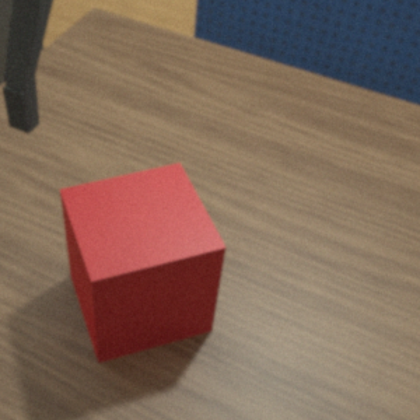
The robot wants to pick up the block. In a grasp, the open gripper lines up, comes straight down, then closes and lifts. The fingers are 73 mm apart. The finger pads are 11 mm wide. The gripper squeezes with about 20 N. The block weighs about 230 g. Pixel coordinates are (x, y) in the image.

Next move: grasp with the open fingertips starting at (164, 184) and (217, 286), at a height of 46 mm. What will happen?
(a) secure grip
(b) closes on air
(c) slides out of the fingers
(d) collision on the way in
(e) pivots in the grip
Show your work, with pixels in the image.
Way in: clear.
The fingers overlap it by 23 mm from their tips.
Width at the pads: 59 mm
Once gripped, the pads press on it head-on.
Weight: about 230 g
Center of mass: (139, 263), 30 mm horizontally from the middle of where it's gripped
The pads can hold that.
Answer: a
